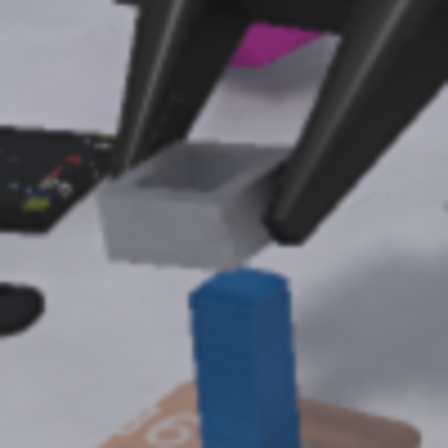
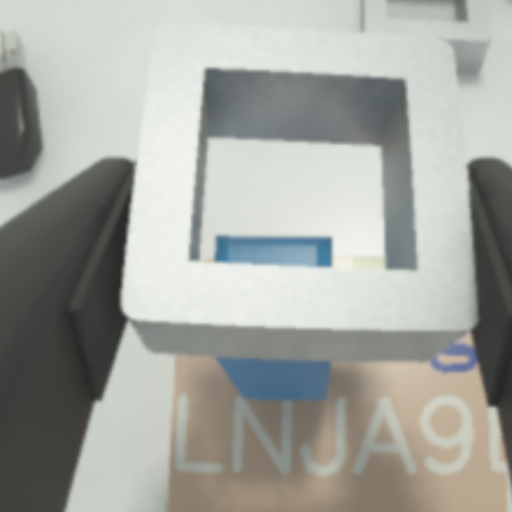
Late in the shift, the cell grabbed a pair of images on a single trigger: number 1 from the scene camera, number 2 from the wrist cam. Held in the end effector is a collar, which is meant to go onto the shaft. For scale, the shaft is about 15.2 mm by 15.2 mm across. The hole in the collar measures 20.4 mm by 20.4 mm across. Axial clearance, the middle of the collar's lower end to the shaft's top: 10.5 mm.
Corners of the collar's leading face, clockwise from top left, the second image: (167, 96), (421, 109), (436, 363), (141, 353)
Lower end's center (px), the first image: (209, 237)
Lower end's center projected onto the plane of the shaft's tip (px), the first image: (213, 284)
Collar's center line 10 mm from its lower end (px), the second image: (301, 183)
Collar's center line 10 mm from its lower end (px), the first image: (201, 191)
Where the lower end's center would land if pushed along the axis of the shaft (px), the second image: (296, 253)

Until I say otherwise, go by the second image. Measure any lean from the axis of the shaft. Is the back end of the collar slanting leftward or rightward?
It slants rightward.

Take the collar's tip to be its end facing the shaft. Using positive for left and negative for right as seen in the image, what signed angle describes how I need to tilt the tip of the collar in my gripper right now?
-6°
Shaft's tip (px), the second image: (271, 287)

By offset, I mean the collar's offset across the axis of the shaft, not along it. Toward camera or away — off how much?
4.0 mm away from the camera.

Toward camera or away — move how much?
4.0 mm toward the camera.
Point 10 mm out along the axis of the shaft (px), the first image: (234, 233)
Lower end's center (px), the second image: (293, 222)
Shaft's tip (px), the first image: (238, 278)
